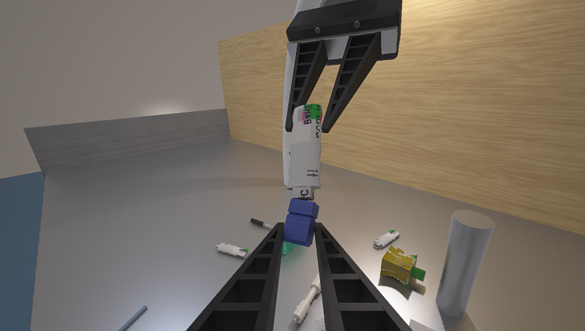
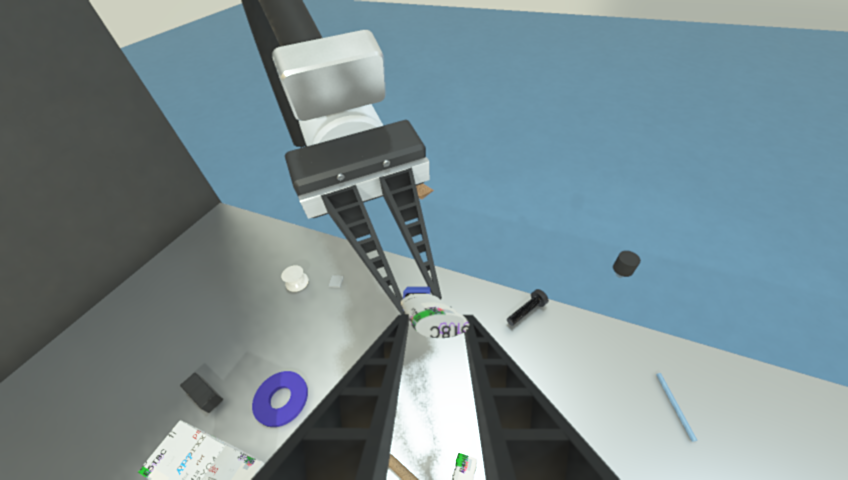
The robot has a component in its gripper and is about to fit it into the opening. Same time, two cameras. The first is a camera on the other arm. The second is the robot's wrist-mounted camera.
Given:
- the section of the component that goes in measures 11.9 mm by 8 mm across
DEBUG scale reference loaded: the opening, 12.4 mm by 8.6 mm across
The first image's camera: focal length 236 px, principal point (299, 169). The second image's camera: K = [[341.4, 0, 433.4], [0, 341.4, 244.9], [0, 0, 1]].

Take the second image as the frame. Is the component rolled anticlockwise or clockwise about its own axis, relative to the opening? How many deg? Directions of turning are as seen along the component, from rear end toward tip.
clockwise, 1°

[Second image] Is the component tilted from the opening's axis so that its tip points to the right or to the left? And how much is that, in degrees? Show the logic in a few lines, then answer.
Tip at (419, 301)
50 mm back along its center line: (435, 318)
If it were straight, that would be at (413, 319)
The difference has a component of 21.8 px to the right
At about 2.49 px/mm, that's 21.8 / 2.49 = 8.8 mm
Its rear end leans asin(8.8 / 50) = 10° that way, so its tip points to the left
=> left, 10°
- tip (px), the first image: (303, 199)
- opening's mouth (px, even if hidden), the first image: (305, 202)
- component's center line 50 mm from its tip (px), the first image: (306, 126)
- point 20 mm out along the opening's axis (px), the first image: (312, 170)
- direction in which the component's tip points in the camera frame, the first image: [-0.05, 0.93, -0.37]
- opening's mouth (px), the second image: (416, 300)
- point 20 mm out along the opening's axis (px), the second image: (414, 306)
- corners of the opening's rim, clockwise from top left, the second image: (405, 292), (427, 292), (427, 308), (405, 308)
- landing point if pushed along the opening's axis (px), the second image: (419, 300)
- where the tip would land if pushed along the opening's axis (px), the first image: (302, 201)

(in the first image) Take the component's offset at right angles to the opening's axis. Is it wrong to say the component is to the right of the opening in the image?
Yes

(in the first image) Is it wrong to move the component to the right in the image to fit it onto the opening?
No

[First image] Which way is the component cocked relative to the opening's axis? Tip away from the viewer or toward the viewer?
toward

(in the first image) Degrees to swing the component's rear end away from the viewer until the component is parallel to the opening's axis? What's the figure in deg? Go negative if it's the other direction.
-4
